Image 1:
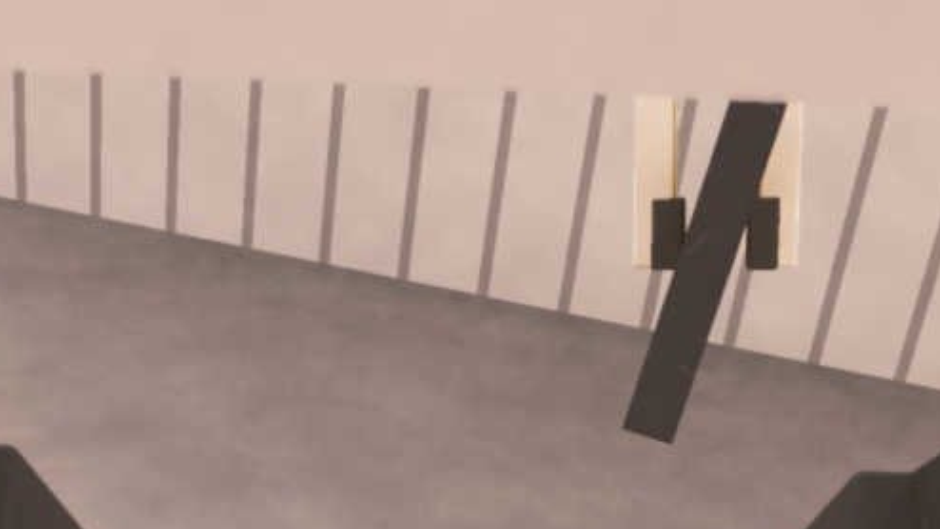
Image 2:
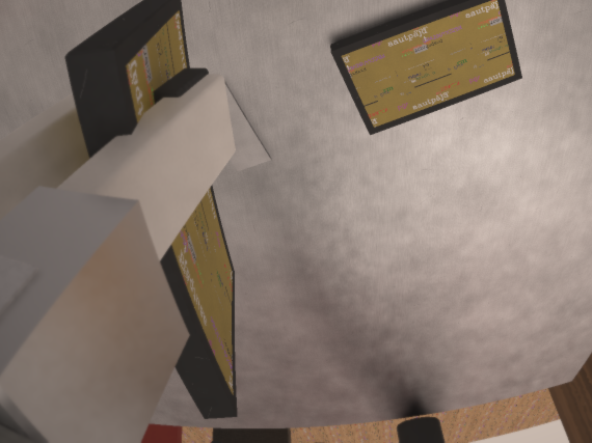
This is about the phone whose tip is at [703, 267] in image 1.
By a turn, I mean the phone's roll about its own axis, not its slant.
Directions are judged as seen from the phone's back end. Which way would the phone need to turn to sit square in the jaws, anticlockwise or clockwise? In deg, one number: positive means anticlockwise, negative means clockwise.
-17
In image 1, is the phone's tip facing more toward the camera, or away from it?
Toward
